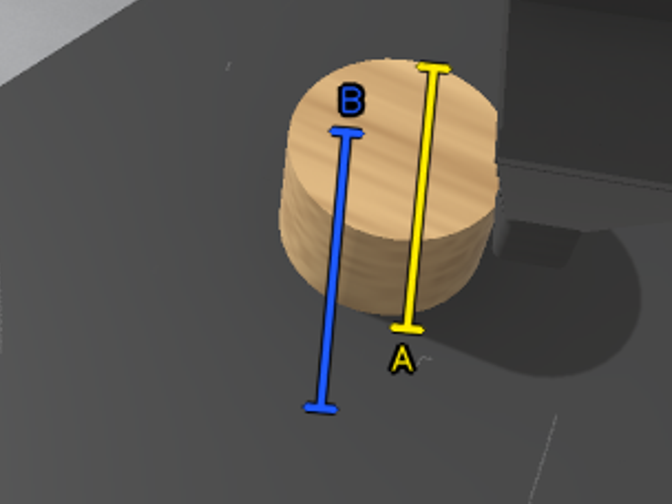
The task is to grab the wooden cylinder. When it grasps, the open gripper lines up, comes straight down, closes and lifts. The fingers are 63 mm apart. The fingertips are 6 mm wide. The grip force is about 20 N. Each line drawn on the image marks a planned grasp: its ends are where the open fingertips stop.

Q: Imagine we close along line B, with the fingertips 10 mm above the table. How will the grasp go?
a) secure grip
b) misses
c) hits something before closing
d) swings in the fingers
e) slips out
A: c
